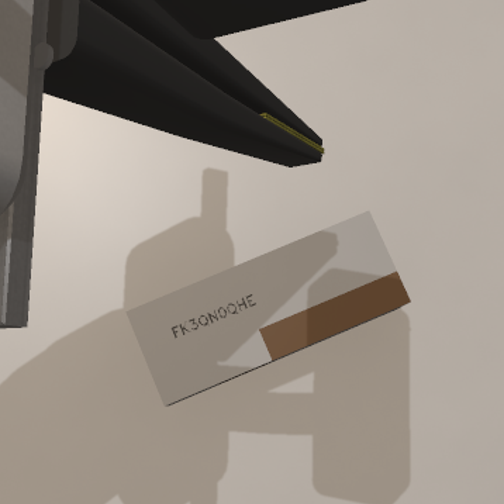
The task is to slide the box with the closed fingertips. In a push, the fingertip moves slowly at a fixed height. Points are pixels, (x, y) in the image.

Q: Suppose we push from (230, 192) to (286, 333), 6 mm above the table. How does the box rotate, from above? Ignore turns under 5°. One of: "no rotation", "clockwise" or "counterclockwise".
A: clockwise
